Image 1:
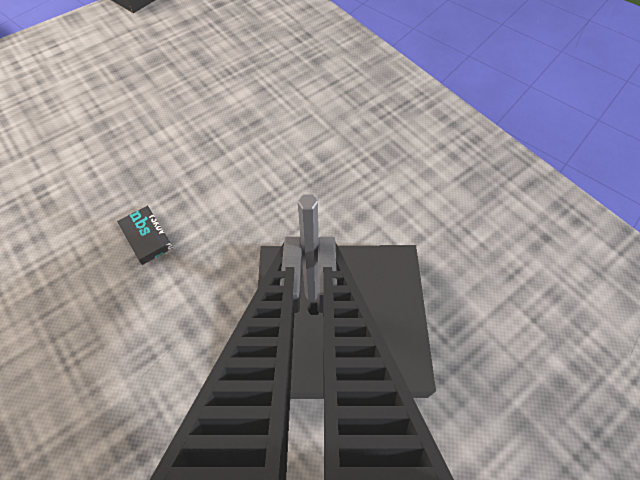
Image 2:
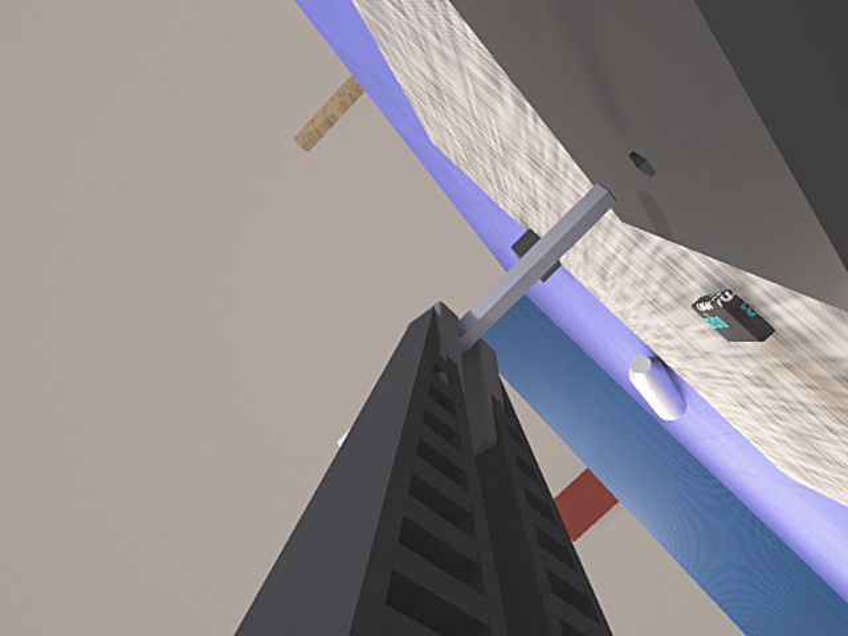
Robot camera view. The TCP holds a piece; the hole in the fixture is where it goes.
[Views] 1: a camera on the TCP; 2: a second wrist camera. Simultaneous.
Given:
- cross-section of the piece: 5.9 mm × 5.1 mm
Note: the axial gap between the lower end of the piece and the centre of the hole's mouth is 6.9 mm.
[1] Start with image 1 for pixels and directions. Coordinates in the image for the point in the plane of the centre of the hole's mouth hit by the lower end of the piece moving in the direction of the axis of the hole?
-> (312, 301)
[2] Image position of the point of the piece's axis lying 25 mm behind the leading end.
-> (310, 269)
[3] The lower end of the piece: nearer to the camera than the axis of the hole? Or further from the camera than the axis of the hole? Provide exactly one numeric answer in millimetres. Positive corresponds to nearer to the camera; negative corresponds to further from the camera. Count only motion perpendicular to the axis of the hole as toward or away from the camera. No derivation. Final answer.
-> -3.3
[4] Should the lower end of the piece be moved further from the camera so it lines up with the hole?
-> No
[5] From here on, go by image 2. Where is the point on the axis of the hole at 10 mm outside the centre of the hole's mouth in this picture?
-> (600, 205)
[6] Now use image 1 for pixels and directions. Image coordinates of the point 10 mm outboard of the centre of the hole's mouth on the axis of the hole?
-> (313, 299)
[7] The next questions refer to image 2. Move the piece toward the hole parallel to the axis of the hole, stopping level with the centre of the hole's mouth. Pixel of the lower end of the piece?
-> (634, 165)
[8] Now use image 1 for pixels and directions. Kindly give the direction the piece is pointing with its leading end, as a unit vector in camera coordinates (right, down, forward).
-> [0.00, 0.49, 0.87]
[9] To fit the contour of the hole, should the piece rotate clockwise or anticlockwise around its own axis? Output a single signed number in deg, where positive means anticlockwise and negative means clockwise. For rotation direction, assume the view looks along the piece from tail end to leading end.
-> 1
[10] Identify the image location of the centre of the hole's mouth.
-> (314, 308)
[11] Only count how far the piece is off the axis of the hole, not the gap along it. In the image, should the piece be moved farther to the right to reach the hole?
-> Yes
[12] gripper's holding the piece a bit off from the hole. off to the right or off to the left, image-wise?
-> to the left
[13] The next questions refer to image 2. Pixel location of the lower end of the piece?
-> (606, 193)
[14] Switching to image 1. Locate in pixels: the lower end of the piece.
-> (311, 295)
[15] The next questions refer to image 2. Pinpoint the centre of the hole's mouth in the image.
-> (642, 164)
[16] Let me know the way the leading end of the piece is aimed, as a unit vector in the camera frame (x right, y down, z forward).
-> [0.70, -0.71, -0.11]
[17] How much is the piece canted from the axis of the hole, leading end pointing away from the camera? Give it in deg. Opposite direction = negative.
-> 0
